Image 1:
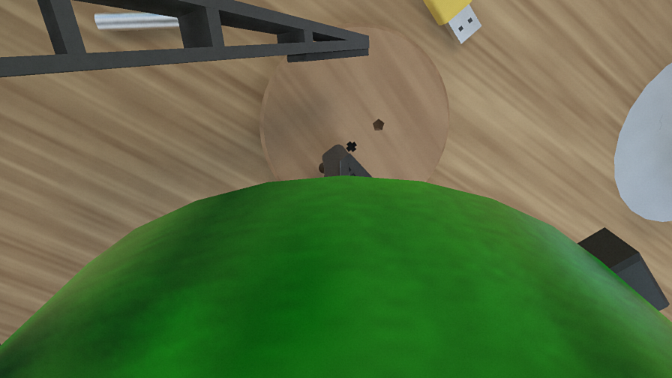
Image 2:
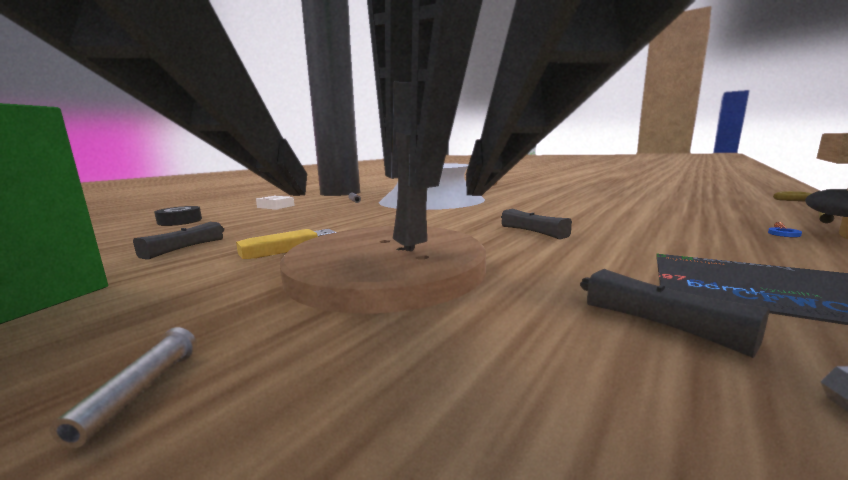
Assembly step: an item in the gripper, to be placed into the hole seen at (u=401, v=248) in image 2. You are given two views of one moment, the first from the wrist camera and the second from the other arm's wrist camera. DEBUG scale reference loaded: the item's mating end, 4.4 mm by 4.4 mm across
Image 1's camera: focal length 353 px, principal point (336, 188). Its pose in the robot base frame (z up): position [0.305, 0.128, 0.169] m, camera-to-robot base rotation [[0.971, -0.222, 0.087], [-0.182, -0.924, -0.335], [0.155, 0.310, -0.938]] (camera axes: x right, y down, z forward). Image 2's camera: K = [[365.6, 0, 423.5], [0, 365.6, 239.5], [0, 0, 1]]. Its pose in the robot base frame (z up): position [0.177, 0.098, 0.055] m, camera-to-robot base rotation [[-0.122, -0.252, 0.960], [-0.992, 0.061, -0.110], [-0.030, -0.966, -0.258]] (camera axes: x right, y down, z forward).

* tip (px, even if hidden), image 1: (337, 156)
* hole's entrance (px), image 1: (351, 146)
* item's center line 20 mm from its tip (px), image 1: (338, 172)
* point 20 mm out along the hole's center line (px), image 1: (361, 156)
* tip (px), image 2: (409, 249)
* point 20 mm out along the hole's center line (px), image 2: (399, 203)
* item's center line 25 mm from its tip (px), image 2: (412, 192)
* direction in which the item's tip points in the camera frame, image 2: [-0.06, 0.91, 0.40]
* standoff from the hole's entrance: 1.4 mm
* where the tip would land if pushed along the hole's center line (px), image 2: (409, 253)
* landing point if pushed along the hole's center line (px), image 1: (337, 155)
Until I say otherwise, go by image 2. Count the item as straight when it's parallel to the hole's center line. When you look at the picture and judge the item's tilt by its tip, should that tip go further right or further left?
The tip should go further right.
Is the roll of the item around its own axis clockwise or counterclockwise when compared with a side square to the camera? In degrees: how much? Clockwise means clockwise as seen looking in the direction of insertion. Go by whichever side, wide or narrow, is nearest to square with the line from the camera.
Can't tell exactly from this view: probably between 6.0° counterclockwise and 51.0° counterclockwise. I'd look again from closer, or from another side.
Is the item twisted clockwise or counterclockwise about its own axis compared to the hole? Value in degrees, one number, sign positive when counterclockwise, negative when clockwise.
1.2
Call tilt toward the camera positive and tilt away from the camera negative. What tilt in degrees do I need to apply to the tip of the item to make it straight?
+9.3°
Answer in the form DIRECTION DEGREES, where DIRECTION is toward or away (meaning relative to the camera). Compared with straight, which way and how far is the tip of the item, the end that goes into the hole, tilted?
away 9.3
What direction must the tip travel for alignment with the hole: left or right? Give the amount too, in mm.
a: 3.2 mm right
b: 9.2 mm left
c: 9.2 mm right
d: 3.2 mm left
d
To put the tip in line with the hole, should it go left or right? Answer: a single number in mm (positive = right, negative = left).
-3.2
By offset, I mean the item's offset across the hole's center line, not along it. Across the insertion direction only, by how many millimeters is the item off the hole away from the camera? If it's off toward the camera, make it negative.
-7.0 mm
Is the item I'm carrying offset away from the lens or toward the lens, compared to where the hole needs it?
It's offset toward the lens.
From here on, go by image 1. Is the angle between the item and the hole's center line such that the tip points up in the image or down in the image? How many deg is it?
up, 5.8°
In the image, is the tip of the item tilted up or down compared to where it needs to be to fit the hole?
up
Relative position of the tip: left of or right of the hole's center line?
left
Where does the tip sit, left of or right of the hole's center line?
left
